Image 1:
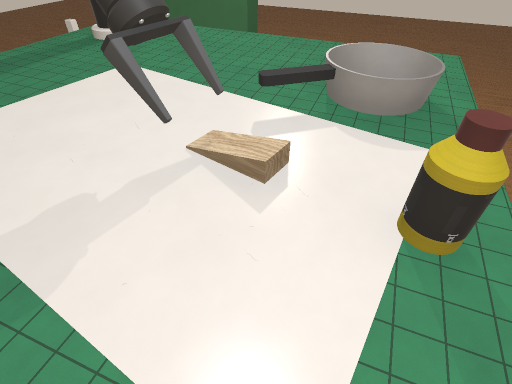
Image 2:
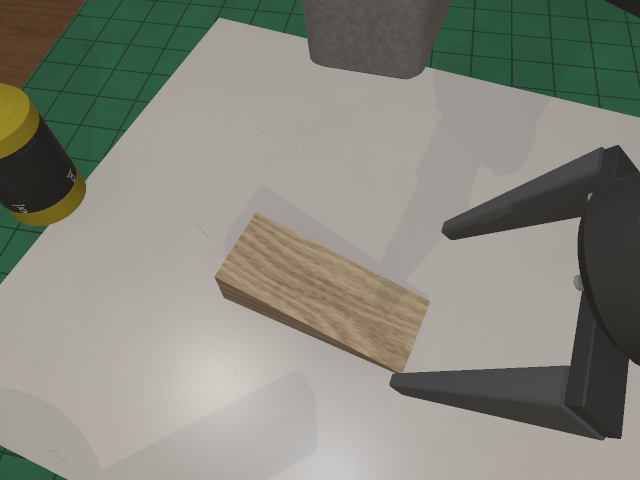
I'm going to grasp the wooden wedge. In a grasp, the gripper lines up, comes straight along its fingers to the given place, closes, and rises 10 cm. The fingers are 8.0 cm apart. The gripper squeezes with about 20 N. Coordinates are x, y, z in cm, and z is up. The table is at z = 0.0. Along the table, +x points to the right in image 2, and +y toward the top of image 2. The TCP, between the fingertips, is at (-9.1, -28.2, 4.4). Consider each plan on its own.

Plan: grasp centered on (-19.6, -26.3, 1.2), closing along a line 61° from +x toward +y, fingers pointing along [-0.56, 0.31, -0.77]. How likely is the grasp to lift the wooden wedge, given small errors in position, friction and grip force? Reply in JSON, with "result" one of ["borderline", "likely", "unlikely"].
{"result": "unlikely"}

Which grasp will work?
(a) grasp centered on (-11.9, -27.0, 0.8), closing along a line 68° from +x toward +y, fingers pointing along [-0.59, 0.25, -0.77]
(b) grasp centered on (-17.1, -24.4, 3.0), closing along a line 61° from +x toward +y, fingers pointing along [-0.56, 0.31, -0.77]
(a)

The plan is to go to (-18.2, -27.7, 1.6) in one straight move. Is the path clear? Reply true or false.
false

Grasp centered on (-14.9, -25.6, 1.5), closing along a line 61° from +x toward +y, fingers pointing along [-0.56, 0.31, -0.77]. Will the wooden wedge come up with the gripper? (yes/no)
yes

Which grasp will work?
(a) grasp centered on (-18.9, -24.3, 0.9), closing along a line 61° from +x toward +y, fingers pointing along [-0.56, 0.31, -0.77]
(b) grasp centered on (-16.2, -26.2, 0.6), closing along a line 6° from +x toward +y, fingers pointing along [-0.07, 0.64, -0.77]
(a)

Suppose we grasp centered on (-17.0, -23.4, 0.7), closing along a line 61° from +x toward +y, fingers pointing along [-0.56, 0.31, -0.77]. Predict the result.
It's held firmly, and lifts cleanly.

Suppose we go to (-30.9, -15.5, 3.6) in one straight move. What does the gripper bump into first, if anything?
The bottle

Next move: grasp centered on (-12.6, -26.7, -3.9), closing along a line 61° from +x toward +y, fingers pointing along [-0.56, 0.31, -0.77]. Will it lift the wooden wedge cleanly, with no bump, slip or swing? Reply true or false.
false

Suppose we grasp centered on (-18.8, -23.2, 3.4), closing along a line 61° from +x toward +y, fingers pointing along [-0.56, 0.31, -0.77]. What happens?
The fingers miss it, and close on air.

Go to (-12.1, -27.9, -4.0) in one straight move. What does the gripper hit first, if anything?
The table
